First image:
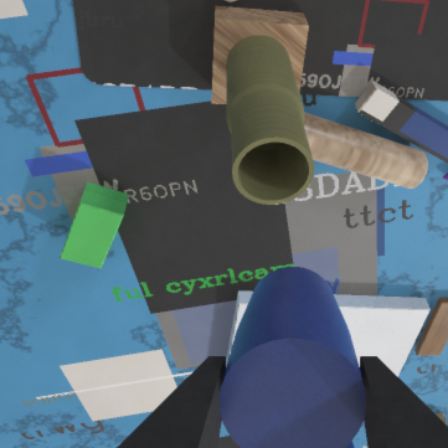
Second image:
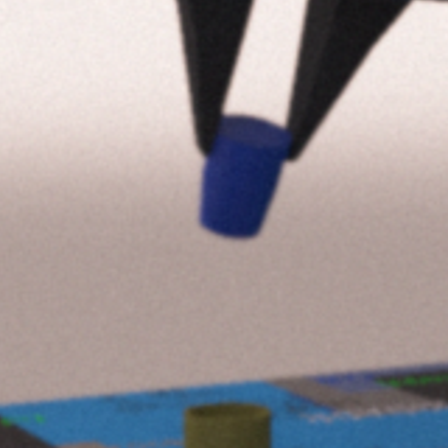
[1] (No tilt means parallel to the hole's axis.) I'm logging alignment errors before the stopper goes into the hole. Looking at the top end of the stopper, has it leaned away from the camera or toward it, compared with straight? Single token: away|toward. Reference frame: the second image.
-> toward

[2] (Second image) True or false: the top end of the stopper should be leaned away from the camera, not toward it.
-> True

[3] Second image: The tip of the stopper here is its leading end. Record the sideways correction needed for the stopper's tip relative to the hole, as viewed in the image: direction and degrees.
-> Right, 12°

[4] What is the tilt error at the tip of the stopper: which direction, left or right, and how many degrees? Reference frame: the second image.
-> Left, 12°

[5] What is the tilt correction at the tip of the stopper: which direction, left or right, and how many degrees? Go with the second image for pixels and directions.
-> Right, 12°

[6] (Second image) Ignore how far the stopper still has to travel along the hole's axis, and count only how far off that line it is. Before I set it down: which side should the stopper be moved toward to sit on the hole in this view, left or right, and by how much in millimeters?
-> Left, 1.5 millimeters

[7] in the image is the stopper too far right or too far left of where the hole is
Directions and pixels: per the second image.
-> too far right

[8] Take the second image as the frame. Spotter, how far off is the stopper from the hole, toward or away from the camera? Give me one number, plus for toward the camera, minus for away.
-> +3.4 mm
